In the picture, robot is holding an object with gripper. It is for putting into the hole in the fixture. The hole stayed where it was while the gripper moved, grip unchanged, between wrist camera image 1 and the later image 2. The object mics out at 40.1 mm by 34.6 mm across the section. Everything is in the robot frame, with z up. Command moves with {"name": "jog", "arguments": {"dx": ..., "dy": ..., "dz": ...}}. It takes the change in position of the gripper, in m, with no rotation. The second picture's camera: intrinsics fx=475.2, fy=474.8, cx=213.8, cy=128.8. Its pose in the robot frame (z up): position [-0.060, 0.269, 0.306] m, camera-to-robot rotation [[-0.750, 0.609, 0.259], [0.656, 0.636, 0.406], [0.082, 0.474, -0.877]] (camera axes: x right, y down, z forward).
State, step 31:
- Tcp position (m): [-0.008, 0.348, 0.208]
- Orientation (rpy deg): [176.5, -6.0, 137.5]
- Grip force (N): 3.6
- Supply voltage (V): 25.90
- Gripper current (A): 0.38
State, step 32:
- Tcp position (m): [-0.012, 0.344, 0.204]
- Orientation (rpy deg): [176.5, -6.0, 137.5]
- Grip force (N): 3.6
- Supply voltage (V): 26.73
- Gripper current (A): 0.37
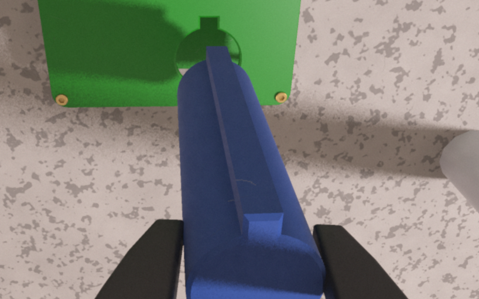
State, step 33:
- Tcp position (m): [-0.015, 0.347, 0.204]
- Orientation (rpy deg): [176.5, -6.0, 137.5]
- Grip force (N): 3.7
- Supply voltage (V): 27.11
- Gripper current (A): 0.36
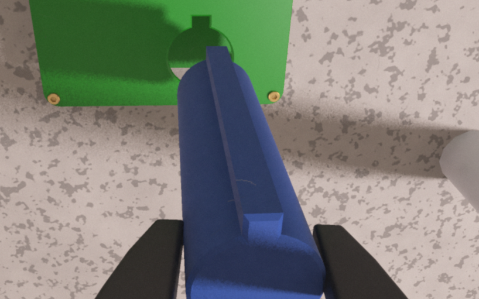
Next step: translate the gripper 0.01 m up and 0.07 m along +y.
{"name": "jog", "arguments": {"dx": 0.000, "dy": 0.070, "dz": 0.010}}
